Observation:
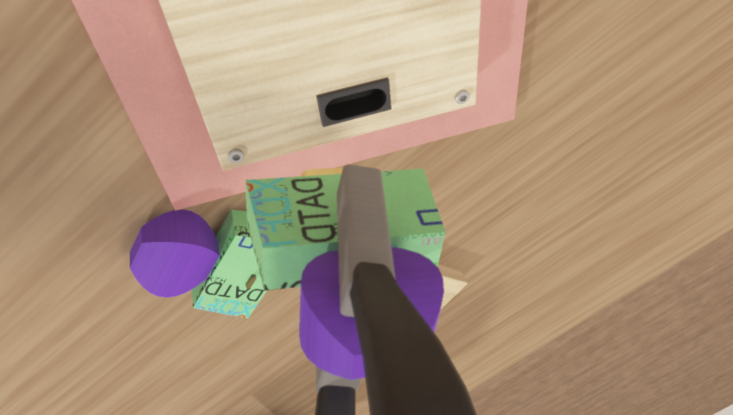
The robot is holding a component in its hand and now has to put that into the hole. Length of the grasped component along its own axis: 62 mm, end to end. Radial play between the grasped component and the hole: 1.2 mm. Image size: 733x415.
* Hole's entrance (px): [355, 104]
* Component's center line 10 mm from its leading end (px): [336, 199]
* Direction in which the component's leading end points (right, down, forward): [-0.23, -0.64, 0.74]
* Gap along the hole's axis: 27 mm
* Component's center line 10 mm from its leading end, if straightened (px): [338, 201]
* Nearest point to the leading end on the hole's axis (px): [382, 160]
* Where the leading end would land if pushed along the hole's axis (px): [308, 118]

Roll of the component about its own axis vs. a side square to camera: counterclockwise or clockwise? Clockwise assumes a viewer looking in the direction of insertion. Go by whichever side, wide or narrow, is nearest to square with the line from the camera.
Clockwise

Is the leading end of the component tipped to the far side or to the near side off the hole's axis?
Far side

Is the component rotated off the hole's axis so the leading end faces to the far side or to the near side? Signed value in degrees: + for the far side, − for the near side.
5

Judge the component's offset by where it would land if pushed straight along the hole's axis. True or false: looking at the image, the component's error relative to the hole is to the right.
False

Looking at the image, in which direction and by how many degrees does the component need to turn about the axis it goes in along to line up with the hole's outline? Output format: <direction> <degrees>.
counterclockwise 12

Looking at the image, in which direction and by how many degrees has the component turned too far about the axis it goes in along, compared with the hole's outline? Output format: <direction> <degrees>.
clockwise 12

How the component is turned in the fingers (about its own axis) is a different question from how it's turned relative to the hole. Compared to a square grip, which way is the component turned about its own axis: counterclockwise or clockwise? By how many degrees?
7 degrees counterclockwise
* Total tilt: 6 degrees
